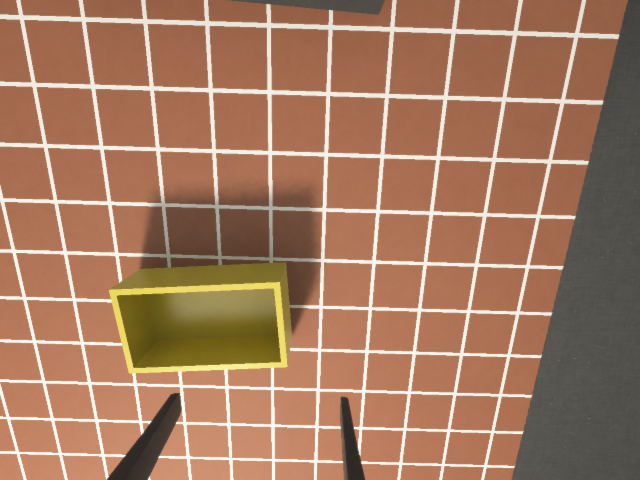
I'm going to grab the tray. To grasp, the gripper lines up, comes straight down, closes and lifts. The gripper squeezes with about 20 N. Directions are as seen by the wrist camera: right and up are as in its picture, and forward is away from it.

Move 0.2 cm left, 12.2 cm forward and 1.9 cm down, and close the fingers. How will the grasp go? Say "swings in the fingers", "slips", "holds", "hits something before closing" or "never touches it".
hits something before closing

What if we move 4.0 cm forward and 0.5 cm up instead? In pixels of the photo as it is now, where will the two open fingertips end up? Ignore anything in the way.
(213, 353) and (335, 356)

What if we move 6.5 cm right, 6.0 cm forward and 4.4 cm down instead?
(339, 428) and (448, 430)
